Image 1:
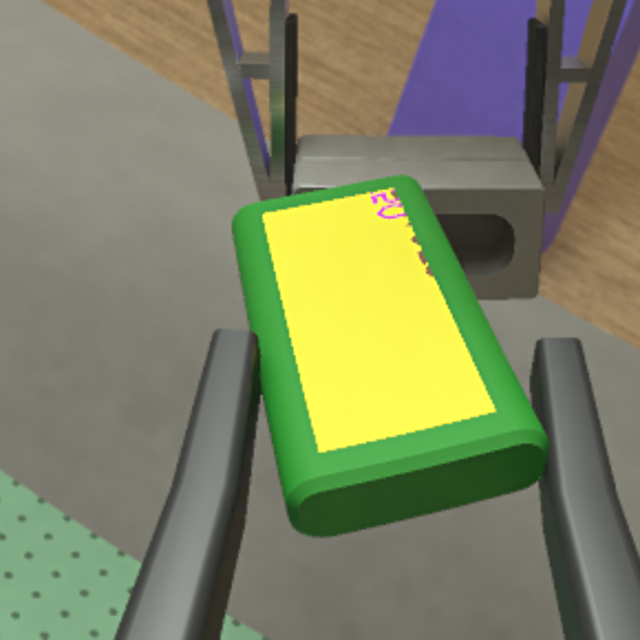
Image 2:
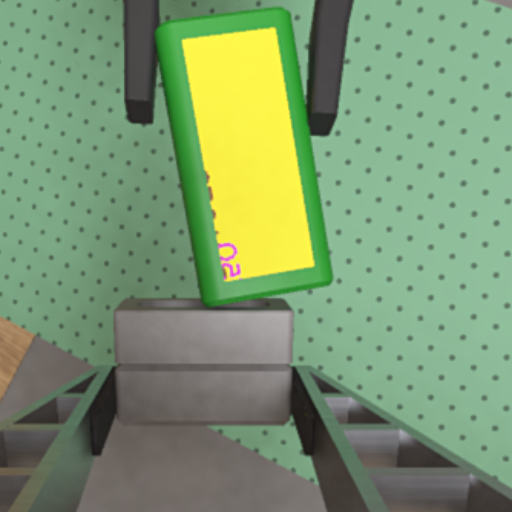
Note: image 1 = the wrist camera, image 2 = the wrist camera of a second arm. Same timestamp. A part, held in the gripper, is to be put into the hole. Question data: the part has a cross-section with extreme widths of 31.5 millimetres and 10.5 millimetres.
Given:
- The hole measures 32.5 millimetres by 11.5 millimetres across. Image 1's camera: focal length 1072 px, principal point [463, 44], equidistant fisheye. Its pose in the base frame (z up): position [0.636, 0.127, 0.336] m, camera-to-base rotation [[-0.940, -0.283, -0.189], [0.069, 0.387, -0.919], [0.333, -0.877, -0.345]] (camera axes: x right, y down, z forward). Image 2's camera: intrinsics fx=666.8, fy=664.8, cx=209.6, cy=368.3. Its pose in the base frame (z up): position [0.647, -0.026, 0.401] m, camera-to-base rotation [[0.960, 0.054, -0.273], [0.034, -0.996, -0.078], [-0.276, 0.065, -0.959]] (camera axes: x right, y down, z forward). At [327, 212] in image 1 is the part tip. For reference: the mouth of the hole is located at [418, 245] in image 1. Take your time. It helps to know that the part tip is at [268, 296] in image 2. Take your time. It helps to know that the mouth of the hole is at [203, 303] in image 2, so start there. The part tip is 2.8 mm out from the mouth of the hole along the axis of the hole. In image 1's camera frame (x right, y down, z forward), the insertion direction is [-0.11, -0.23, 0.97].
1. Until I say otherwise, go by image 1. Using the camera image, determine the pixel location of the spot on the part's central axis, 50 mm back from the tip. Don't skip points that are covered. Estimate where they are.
[397, 418]
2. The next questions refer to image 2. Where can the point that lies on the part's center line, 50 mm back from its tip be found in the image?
[231, 80]
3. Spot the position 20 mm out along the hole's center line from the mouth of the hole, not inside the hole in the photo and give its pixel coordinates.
[203, 220]
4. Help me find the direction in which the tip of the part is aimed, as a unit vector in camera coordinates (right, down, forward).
[0.18, 0.98, 0.08]
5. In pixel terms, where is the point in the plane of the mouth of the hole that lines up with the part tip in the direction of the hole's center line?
[268, 308]
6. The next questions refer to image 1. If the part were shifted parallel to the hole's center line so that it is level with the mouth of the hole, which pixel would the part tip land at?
[327, 206]
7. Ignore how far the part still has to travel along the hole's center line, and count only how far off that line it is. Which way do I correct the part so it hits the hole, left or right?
right
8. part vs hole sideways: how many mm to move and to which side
14.5 mm, right
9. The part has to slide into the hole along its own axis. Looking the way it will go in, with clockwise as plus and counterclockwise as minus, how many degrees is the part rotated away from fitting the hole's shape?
-8°
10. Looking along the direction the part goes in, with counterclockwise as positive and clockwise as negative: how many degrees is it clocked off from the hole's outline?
8°
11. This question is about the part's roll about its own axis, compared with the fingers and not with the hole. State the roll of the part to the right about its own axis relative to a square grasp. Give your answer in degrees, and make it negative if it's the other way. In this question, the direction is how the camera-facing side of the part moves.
-7
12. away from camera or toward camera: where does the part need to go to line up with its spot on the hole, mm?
away from camera, 8.3 mm
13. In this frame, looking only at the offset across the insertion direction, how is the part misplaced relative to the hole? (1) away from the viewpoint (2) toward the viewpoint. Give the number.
2
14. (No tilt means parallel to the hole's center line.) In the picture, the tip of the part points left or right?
left
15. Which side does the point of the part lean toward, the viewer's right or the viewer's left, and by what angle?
The viewer's left, 9°
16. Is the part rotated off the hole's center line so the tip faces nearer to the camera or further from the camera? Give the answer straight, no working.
Nearer
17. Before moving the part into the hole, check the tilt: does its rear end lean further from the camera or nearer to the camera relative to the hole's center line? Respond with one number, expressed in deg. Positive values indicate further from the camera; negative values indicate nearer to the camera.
10
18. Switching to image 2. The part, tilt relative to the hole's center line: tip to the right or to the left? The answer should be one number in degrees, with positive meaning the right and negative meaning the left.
10
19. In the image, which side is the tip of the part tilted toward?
Right
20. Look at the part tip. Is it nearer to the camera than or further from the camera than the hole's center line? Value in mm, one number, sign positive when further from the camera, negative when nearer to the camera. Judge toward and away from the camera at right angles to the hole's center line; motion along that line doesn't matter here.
-6.4
